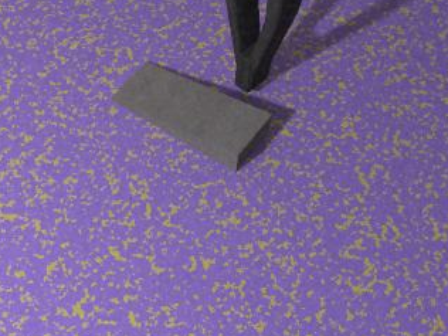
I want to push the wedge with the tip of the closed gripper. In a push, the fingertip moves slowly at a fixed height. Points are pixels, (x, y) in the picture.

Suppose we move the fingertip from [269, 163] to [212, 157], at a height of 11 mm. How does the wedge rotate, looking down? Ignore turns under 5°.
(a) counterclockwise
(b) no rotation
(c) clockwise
c
